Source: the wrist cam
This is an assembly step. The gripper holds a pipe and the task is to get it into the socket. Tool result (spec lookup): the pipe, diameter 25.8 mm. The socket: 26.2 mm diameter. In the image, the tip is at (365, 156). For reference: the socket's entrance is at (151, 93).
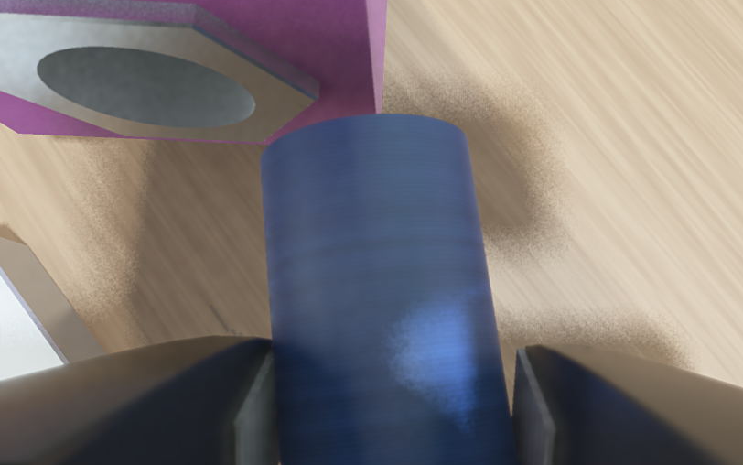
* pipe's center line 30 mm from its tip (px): (393, 404)
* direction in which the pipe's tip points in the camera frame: [-0.13, -0.95, 0.27]
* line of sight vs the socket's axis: 69°
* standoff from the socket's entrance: 8 mm
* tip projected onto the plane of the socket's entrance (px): (369, 94)
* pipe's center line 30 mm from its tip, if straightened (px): (351, 406)
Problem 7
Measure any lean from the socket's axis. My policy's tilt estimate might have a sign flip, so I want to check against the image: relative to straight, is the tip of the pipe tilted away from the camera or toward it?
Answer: The tip is tilted away from the camera.
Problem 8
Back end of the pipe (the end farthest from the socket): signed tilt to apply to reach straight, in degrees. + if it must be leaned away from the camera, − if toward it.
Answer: 4°
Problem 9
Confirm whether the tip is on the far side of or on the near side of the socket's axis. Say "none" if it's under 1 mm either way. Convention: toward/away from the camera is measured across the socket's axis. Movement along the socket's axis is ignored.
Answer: near side
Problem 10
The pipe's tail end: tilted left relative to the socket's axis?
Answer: no
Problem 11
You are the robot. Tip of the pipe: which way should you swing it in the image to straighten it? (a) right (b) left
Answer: a
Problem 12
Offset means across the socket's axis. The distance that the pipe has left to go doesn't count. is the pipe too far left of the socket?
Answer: no
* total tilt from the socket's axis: 10°
